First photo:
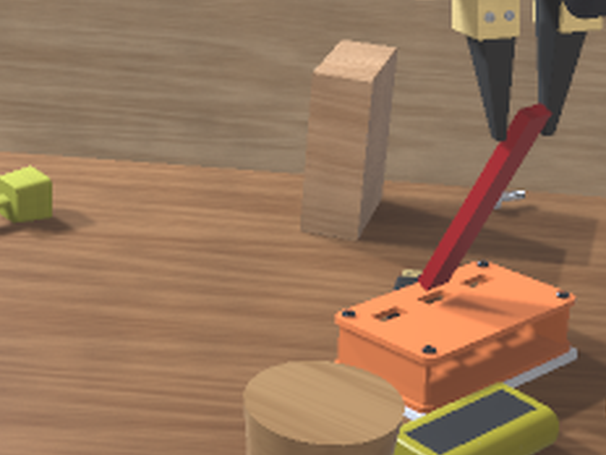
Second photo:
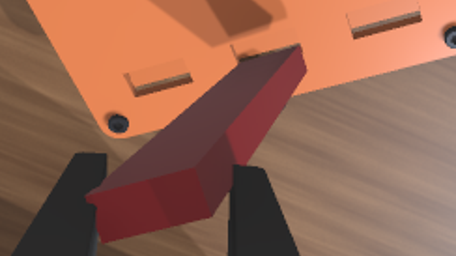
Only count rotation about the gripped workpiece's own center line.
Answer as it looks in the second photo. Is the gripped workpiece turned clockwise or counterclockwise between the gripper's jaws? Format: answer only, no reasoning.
Counterclockwise

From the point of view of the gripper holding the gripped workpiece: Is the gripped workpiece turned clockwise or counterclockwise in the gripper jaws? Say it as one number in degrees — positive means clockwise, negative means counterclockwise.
-24

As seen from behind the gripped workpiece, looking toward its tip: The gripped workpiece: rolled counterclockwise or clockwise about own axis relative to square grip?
Counterclockwise
